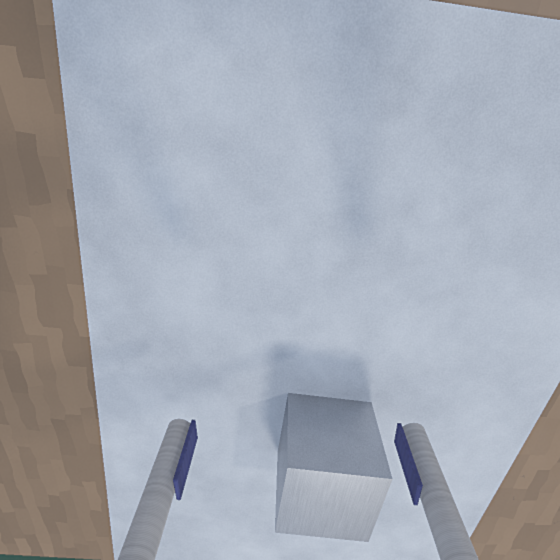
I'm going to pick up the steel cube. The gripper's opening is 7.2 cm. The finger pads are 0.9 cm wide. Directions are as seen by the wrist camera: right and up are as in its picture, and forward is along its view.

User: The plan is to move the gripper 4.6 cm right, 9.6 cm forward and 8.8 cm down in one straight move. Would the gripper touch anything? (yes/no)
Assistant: yes

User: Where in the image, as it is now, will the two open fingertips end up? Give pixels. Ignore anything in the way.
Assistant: (304, 508) and (421, 511)

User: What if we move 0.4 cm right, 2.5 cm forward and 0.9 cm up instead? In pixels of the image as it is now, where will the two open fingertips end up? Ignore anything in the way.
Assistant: (219, 385) and (386, 387)

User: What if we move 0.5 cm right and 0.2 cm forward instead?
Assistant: (212, 426) and (408, 430)

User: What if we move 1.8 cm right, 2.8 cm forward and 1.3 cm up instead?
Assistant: (252, 374) and (417, 376)

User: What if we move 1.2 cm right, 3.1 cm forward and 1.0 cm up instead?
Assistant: (240, 379) and (401, 381)

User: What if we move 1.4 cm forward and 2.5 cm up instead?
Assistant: (204, 353) and (384, 355)
